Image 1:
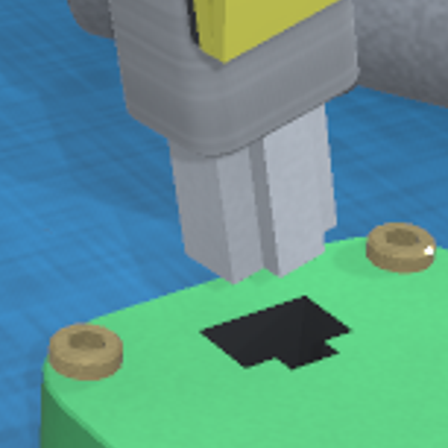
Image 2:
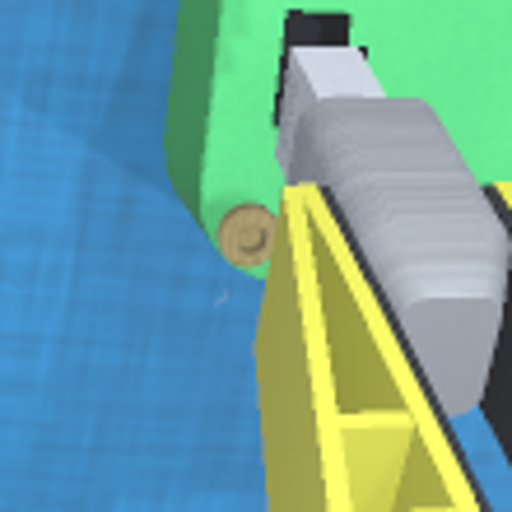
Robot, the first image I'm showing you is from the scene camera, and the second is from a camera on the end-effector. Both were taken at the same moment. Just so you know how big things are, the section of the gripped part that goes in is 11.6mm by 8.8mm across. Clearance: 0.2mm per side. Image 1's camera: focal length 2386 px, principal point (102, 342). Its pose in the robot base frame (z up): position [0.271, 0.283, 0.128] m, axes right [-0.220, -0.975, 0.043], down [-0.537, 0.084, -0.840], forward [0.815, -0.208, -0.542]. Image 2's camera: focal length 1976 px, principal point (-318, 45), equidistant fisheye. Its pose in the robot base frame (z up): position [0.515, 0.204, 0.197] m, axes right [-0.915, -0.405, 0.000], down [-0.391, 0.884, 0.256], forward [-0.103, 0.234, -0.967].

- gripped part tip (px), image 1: (261, 241)
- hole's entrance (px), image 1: (275, 331)
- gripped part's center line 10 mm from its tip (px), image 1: (249, 145)
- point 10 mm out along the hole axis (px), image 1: (285, 232)
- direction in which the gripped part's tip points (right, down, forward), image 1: [0.14, 0.78, 0.61]
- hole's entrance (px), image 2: (311, 70)
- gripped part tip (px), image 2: (315, 100)
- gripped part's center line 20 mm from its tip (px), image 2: (370, 209)
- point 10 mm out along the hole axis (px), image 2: (343, 98)
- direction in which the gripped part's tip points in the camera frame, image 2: [0.04, -0.45, 0.89]
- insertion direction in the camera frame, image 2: [0.00, -0.26, 0.97]
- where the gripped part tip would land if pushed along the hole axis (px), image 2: (290, 76)
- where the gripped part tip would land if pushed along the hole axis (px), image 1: (254, 321)

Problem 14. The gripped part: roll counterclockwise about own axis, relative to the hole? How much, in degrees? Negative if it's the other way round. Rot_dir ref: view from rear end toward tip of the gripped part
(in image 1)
3

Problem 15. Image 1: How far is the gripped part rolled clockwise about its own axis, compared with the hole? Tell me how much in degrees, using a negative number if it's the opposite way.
-3

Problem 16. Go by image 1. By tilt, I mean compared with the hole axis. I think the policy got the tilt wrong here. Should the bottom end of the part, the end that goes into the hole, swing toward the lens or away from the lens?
toward

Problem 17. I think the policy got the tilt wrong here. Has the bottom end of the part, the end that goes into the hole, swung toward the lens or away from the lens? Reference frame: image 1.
away

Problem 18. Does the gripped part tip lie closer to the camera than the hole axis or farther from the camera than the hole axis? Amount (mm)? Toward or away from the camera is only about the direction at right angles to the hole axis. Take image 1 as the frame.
1.2 mm farther

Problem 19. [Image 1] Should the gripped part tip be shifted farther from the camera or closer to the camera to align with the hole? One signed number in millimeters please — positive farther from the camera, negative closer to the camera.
-1.2

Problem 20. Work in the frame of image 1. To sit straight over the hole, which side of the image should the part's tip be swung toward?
Left

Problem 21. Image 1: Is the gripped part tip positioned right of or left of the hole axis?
left

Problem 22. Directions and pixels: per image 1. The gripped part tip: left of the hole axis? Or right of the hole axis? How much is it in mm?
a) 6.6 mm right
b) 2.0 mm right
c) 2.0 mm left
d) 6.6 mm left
c
